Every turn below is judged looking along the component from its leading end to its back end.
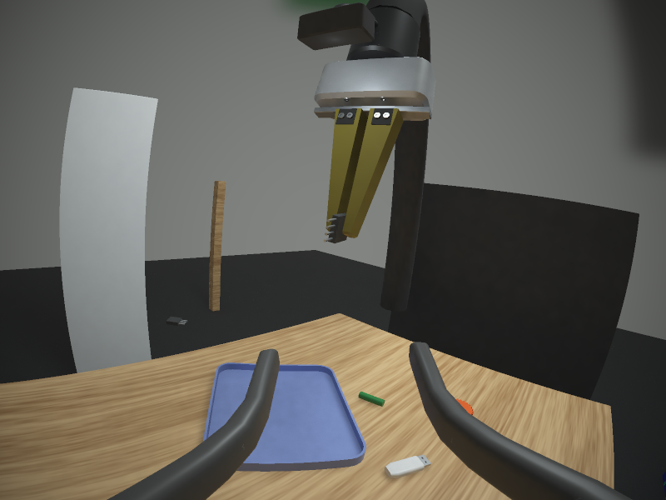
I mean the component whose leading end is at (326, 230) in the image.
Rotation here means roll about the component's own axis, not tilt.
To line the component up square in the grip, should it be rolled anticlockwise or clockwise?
Anticlockwise
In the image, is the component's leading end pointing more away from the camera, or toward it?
Toward
